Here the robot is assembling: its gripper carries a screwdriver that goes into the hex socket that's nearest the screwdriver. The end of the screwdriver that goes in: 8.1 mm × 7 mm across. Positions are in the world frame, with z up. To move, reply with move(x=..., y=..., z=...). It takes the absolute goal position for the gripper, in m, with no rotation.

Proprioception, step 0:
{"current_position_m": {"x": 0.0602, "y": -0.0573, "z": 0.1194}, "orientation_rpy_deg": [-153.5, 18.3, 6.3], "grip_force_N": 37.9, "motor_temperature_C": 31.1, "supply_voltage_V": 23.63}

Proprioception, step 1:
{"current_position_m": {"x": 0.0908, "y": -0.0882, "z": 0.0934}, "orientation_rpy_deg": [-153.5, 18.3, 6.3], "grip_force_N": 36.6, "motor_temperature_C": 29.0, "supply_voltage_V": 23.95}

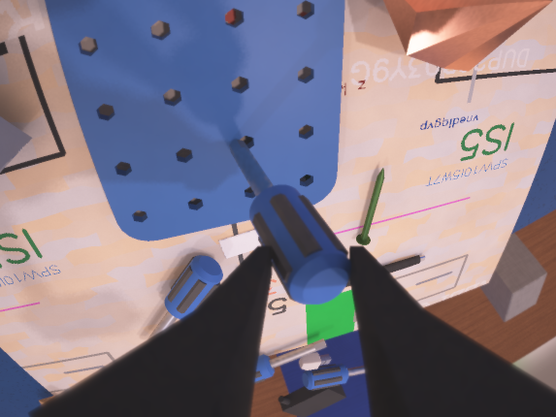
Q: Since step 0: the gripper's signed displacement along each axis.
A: {"x": 0.0306, "y": -0.0309, "z": -0.0260}
